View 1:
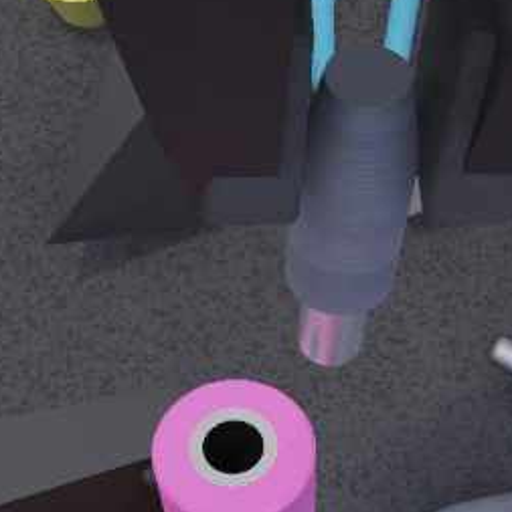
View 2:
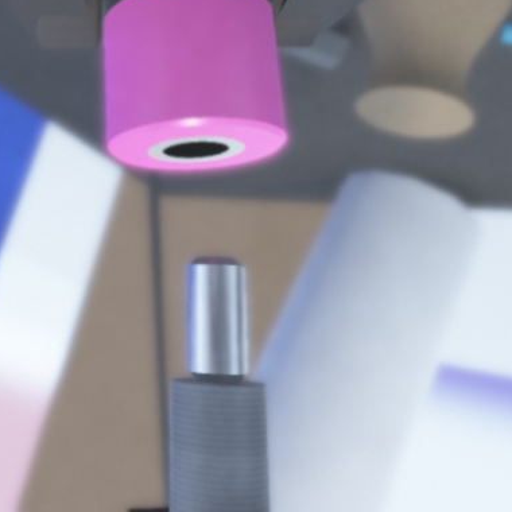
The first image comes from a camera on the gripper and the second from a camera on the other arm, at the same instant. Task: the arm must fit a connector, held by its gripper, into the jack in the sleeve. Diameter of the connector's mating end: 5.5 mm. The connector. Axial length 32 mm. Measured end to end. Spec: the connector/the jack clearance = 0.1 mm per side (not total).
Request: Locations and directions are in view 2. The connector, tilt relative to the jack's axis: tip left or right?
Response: right

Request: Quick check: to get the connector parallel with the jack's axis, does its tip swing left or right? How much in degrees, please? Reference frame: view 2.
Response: left, 3 deg

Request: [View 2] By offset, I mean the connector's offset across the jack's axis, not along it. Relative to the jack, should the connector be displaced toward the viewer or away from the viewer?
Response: Toward the viewer

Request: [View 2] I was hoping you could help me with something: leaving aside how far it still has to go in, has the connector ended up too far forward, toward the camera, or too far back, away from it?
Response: back

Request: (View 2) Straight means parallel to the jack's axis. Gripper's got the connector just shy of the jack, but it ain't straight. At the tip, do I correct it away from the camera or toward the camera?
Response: Away

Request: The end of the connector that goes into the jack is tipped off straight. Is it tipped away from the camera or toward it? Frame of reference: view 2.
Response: toward

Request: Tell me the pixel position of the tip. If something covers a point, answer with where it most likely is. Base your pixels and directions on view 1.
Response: [328, 344]

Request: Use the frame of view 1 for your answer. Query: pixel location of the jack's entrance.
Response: [233, 446]

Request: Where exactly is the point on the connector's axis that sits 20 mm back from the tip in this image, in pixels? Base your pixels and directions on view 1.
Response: [350, 198]

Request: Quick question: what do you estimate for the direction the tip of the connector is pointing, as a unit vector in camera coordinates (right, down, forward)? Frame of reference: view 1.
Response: [0.00, 0.53, 0.85]

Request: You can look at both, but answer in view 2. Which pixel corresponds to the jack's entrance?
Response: [195, 149]

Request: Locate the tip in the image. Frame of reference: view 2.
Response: [215, 257]

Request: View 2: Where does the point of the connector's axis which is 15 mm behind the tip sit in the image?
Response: [218, 429]

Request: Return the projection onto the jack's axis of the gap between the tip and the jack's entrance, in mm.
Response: 7.9 mm

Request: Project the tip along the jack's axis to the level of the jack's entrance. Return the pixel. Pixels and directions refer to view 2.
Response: [209, 176]

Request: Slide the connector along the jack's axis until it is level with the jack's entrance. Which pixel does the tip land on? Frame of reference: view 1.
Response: [327, 390]
